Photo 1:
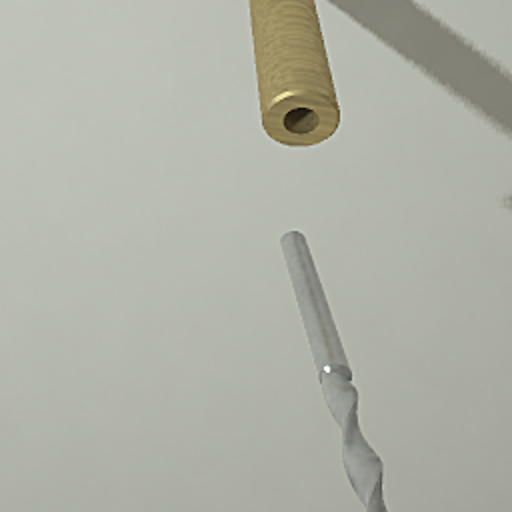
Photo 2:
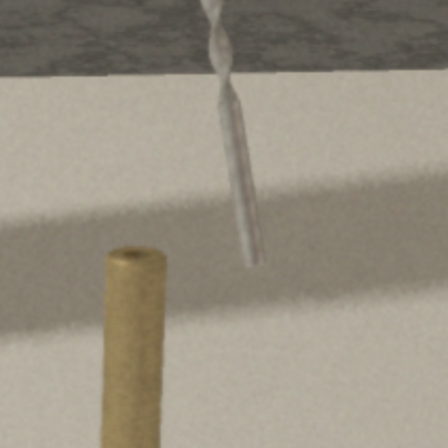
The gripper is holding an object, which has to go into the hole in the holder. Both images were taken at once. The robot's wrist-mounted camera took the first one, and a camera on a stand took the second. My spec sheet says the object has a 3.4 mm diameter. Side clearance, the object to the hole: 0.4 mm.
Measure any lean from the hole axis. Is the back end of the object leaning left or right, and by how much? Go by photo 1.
Right, 6°
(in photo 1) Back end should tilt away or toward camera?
away
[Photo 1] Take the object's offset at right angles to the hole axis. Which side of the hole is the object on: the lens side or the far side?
the far side
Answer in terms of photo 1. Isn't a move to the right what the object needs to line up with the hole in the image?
Yes
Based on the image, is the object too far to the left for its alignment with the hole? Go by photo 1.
Yes
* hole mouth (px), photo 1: (301, 121)
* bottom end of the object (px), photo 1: (292, 240)
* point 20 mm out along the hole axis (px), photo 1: (323, 252)
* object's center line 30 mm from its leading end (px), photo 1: (348, 418)
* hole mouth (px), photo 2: (136, 254)
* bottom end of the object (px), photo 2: (255, 266)
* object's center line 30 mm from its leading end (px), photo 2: (222, 64)
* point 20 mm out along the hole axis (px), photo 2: (141, 125)
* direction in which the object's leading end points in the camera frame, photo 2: [0.19, 0.97, 0.15]
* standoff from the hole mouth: 1 mm
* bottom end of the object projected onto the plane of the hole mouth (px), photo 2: (254, 275)
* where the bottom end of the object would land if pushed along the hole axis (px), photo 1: (291, 232)
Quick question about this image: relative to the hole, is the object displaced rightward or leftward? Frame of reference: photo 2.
It's displaced rightward.
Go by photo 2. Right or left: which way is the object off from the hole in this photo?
It's off to the right.
